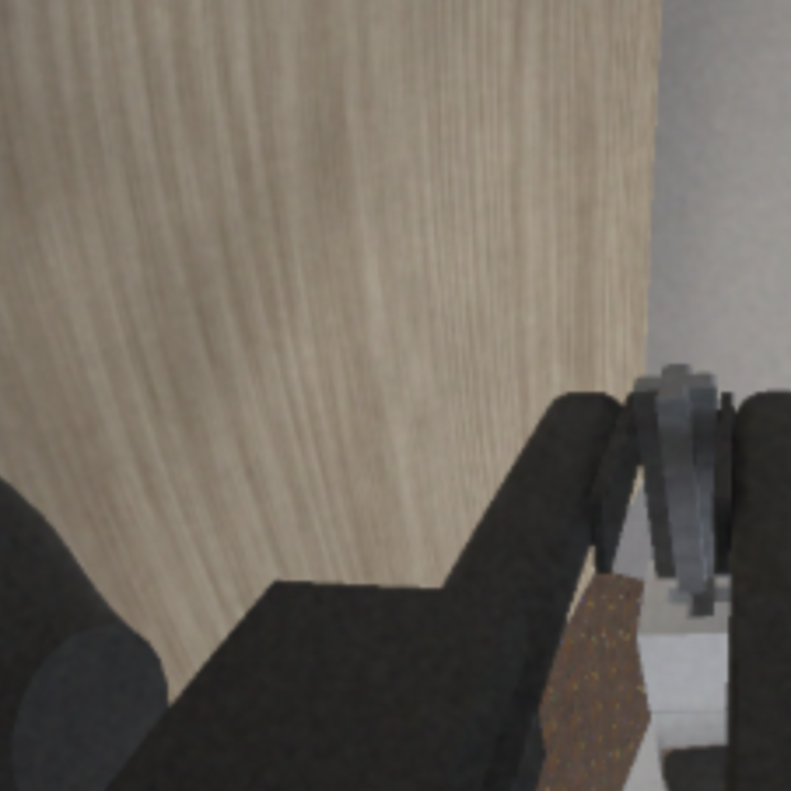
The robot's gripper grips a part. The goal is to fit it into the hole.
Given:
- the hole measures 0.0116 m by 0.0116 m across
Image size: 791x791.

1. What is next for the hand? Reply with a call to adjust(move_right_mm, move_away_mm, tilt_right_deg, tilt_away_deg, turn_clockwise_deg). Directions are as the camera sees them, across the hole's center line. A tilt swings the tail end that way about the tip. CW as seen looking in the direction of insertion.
adjust(0.9, 5.8, 0, 0, 0)
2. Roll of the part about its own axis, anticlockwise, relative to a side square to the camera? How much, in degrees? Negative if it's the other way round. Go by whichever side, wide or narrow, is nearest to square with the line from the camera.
-6.1
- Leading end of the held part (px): (693,572)
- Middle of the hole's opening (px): (701,594)
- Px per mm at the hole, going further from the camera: 3.7
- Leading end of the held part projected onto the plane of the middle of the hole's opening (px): (698,617)
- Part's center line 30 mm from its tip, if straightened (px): (675,400)
